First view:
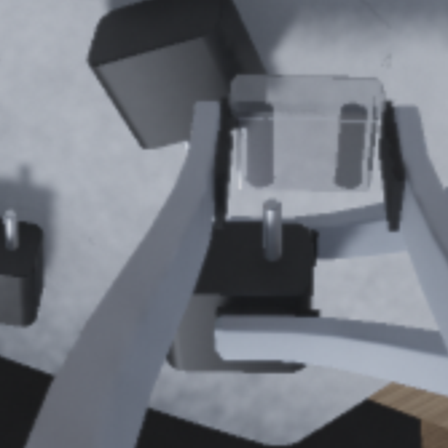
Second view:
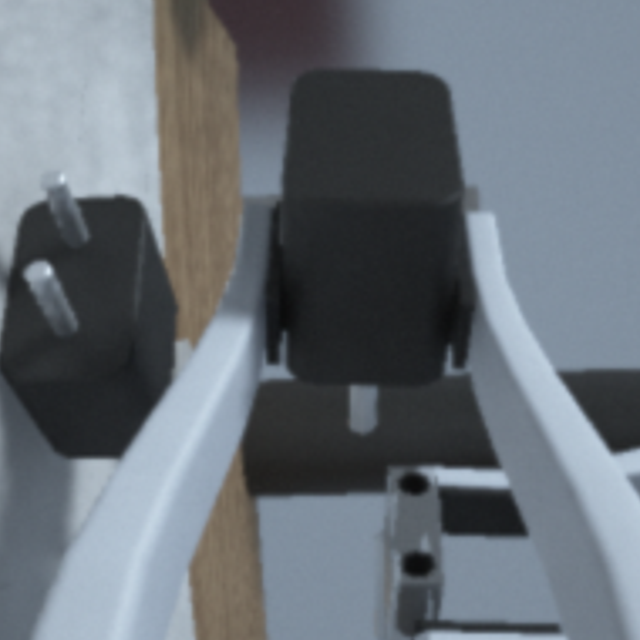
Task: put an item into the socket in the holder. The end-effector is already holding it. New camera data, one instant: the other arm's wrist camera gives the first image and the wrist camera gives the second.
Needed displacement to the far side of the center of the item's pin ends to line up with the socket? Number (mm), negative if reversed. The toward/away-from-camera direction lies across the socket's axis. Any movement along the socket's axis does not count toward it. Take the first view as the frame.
-10
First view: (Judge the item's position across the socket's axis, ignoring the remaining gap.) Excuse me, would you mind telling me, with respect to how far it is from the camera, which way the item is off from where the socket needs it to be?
Too far from the camera
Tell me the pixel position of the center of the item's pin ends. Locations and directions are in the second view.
(361, 388)
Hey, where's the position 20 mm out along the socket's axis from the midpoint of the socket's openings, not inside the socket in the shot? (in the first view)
(301, 242)
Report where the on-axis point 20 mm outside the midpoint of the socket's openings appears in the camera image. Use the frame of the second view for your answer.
(424, 445)
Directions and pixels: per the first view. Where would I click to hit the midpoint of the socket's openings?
(304, 178)
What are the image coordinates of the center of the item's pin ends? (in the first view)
(232, 202)
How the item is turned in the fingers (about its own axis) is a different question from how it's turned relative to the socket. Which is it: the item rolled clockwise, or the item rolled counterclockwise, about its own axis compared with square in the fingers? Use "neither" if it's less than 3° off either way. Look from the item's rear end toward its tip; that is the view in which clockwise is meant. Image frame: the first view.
neither
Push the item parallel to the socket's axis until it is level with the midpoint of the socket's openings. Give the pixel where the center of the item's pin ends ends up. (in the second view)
(358, 455)
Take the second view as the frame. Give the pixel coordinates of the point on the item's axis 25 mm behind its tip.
(366, 277)
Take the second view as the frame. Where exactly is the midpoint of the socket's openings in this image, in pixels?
(415, 522)
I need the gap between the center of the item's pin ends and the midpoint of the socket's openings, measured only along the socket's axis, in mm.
17 mm
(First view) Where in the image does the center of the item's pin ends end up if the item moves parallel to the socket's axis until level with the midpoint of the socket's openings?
(230, 147)
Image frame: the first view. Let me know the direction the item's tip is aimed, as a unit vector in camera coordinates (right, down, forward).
[0.02, -0.75, -0.66]
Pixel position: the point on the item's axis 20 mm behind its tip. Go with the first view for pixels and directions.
(234, 258)
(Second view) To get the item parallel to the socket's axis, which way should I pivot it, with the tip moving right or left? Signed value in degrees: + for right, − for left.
-1
